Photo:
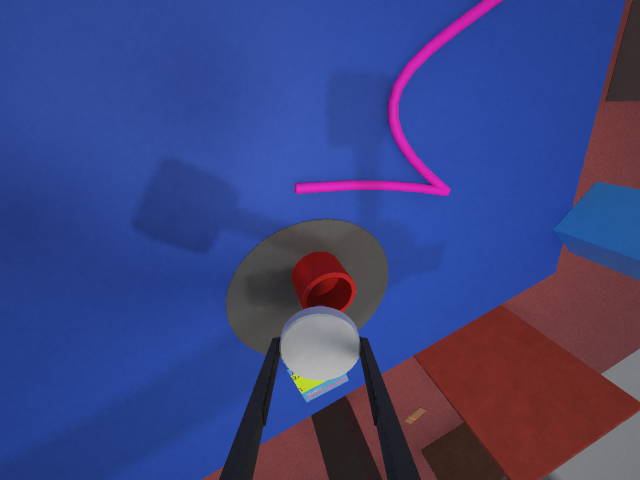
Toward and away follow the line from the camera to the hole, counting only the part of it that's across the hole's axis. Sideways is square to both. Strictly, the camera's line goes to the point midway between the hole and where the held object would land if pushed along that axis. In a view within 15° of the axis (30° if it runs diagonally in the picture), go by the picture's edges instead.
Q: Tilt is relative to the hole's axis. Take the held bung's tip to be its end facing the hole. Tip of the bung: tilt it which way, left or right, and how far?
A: 13.7° to the left
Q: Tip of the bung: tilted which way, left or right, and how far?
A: 13.7° to the right
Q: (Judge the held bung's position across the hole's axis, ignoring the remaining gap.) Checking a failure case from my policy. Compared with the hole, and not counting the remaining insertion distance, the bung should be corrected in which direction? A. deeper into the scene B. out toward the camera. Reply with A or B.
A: B
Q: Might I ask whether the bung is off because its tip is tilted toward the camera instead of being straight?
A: No
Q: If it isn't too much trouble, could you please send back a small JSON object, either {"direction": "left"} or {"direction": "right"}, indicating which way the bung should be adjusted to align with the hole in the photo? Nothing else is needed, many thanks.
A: {"direction": "right"}
